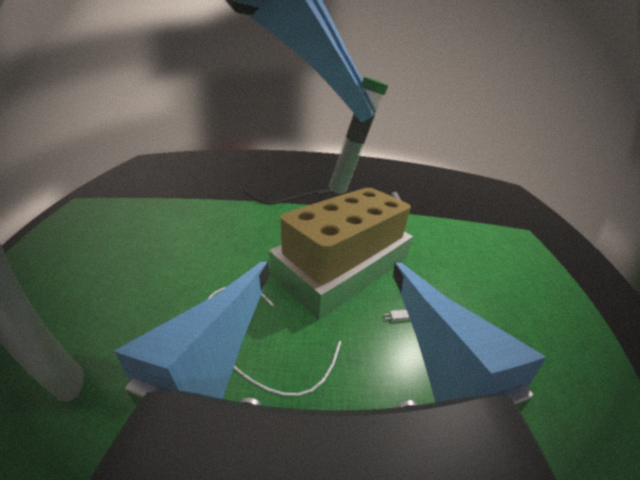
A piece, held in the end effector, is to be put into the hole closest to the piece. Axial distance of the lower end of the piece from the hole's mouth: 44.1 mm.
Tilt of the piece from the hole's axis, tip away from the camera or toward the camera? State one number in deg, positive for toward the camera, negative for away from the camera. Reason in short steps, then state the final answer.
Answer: If it were straight, the piece would be seen about 69° from end-on
It's seen about 60° from end-on
Its rear end leans 69 - 60 = 9° toward the camera, so its tip points away from the camera
Answer: -9

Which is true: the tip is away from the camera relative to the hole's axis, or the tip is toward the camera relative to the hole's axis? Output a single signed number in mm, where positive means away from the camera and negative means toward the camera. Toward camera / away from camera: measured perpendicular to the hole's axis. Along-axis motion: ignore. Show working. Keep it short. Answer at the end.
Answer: Tip at [337, 188], hole at [329, 229]
Gap along the axis ≈ 44.1 mm
Pushed straight in, it lands at [333, 230]
Its miss has a component of 0.4 px toward the camera
Scale that way ≈ 0.51 px/mm
Offset = 0.4 / 0.51 = 0.8 mm
Answer: -0.8

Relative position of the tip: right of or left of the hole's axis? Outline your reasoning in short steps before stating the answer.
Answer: Tip at [337, 188], hole at [329, 229]
Gap along the axis ≈ 44.1 mm
Pushed straight in, it lands at [333, 230]
Its miss has a component of 4.0 px right
Scale that way ≈ 1.01 px/mm
Offset = 4.0 / 1.01 = 4.0 mm
Answer: right
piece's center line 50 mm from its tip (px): [355, 139]
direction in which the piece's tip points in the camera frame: [-0.25, 0.69, 0.67]
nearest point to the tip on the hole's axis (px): [333, 188]
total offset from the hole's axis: 4.0 mm
